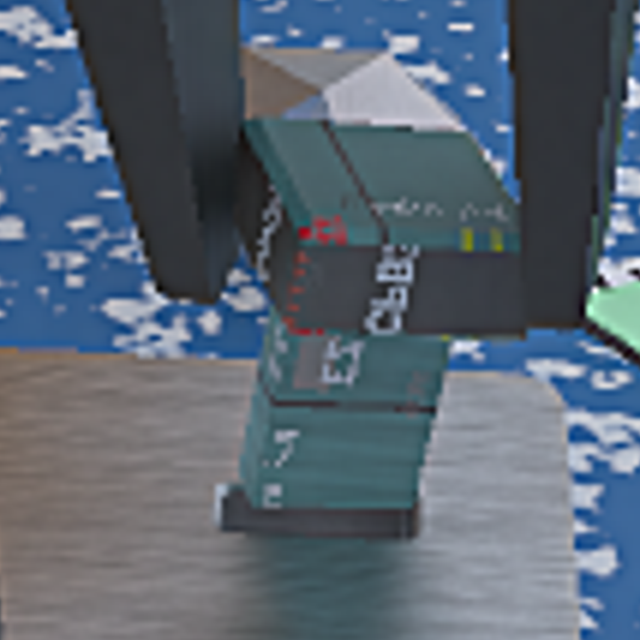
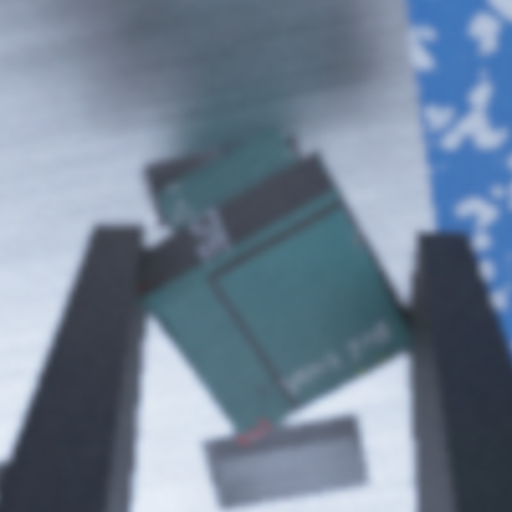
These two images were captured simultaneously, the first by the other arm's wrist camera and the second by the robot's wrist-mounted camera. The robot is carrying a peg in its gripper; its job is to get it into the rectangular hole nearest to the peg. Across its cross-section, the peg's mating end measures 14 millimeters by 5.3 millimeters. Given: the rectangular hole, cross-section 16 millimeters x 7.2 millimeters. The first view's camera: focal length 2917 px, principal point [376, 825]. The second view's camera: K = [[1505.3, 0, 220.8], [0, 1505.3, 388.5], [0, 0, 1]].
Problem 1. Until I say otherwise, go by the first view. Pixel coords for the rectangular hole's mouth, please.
[317, 510]

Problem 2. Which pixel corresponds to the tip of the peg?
[325, 489]

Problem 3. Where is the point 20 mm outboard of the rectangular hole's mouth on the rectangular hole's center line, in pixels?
[325, 289]

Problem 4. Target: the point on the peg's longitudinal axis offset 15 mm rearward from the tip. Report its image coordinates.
[360, 329]

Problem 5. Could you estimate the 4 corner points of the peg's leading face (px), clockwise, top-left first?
[236, 470], [396, 474], [414, 509], [251, 505]

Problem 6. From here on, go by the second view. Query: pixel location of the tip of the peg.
[227, 177]

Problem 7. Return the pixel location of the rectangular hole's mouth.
[224, 183]

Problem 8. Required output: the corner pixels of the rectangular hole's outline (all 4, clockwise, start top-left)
[142, 167], [293, 138], [304, 197], [157, 225]

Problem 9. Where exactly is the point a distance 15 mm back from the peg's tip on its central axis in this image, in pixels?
[258, 251]

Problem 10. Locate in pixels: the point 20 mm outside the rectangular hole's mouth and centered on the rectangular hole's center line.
[233, 290]

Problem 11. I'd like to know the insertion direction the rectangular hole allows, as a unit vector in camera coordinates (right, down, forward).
[-0.04, -0.61, 0.79]

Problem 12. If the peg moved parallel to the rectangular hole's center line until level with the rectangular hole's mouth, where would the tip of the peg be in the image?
[227, 171]

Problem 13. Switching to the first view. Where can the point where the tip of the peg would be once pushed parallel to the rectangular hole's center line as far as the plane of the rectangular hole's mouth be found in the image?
[325, 503]

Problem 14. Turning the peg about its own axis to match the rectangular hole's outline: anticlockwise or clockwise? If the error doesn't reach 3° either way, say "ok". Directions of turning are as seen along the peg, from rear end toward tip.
clockwise

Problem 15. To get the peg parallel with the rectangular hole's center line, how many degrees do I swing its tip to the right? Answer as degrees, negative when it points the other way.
9

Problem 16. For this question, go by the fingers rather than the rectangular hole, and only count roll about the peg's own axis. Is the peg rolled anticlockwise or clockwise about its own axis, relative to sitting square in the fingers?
anticlockwise

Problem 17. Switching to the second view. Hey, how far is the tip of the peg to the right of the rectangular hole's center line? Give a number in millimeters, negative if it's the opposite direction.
0.4

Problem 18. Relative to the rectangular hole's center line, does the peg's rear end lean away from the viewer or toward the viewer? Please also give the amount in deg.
1° toward

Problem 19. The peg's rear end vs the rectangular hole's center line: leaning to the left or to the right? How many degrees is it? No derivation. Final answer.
9° right

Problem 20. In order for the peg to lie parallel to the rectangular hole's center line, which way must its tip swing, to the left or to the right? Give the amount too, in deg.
9° right
